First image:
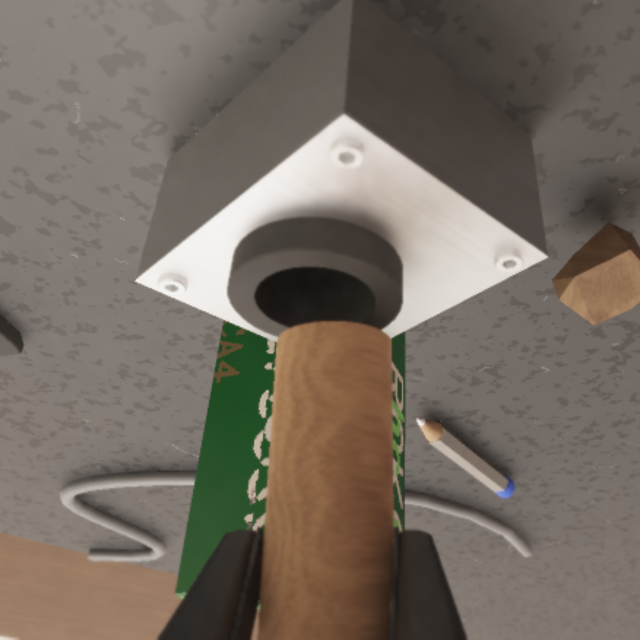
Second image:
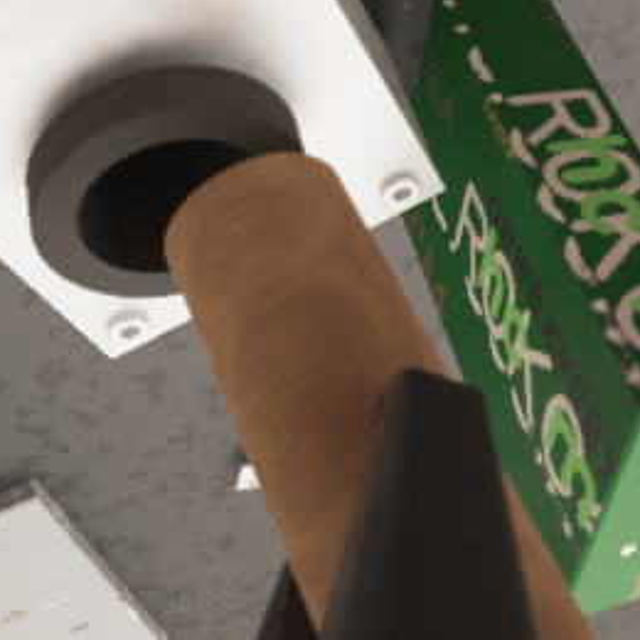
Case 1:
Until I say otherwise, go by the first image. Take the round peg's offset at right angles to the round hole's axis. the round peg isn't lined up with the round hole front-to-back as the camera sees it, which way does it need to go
forward, toward the camera
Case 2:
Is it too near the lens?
No
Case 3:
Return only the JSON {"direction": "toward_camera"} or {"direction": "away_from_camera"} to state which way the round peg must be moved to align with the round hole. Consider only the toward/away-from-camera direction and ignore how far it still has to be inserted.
{"direction": "toward_camera"}
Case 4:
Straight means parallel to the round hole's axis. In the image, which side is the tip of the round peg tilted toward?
Left
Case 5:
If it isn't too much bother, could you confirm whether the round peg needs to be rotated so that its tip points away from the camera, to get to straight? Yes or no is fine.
Yes
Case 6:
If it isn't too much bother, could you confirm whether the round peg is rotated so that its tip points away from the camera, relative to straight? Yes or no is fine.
No
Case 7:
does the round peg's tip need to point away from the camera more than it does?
yes
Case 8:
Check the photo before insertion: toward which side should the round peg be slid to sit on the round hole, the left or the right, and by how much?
The left, 4.4 mm
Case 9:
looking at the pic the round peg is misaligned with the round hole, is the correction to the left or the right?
to the left
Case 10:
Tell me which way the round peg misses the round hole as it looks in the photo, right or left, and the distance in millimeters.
Right, 4.4 millimeters
